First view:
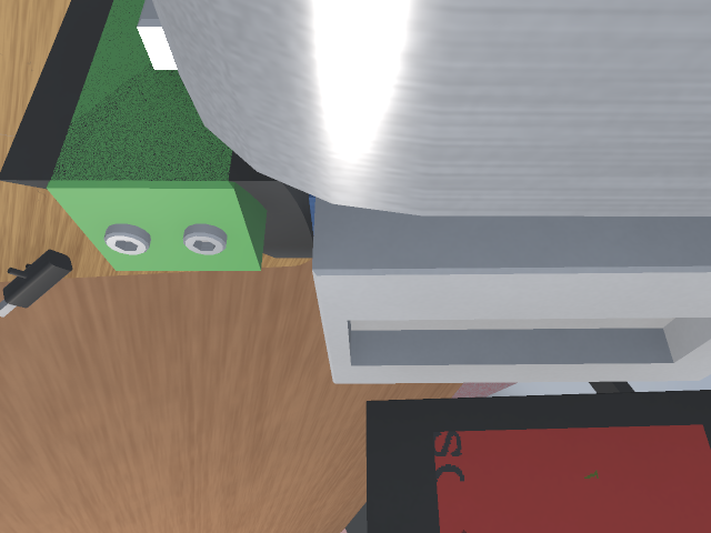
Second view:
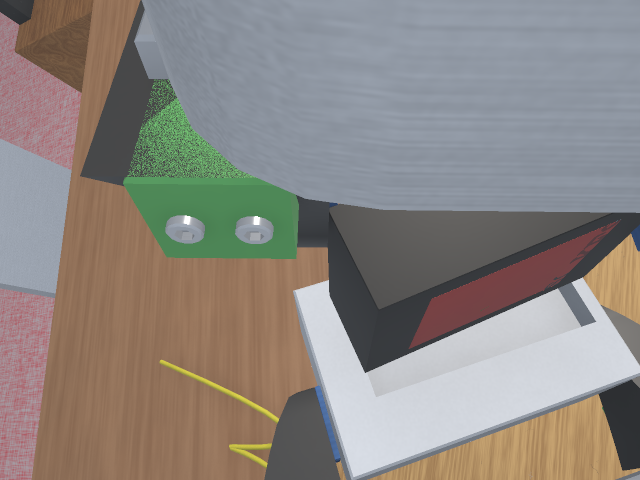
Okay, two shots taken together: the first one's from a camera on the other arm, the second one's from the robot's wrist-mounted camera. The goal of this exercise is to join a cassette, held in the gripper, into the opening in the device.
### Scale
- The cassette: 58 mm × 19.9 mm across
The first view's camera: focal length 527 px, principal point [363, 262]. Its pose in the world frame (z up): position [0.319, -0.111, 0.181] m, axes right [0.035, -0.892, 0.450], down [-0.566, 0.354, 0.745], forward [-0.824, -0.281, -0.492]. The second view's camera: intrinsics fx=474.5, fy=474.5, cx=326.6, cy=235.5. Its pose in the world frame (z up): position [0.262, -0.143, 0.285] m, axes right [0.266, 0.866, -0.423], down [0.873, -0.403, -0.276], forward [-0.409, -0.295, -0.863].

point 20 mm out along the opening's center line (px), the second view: [493, 287]
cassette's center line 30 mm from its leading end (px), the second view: [493, 220]

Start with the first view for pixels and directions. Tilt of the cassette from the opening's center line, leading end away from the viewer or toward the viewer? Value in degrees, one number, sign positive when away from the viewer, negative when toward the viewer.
0
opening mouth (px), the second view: [470, 319]
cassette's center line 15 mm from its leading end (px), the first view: [562, 510]
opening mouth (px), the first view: [527, 344]

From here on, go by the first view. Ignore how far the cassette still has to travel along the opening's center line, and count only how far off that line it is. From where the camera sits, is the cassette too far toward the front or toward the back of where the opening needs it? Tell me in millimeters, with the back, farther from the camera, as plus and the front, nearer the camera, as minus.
+7 mm

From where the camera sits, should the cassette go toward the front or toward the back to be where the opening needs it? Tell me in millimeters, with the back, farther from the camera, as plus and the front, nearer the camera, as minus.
-7 mm
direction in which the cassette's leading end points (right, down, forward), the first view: [-0.01, -0.87, 0.50]

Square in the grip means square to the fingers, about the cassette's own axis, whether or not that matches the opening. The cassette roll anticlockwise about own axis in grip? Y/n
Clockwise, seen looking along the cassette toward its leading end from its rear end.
yes

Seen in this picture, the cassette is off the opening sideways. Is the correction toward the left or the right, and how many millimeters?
Toward the left, 1 mm

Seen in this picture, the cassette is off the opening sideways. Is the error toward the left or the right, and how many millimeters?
Toward the right, 1 mm

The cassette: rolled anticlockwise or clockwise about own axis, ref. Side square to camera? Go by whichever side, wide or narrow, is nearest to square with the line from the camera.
clockwise
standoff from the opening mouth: 9 mm
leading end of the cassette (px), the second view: [457, 286]
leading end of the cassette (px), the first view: [545, 410]
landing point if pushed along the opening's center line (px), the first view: [535, 356]
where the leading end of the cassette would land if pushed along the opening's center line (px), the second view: [449, 301]
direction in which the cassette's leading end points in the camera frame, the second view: [0.02, 0.49, 0.87]
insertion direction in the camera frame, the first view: [-0.01, -0.87, 0.50]
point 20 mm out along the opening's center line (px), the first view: [549, 473]

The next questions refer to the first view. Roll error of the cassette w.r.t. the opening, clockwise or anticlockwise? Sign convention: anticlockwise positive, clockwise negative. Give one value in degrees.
5
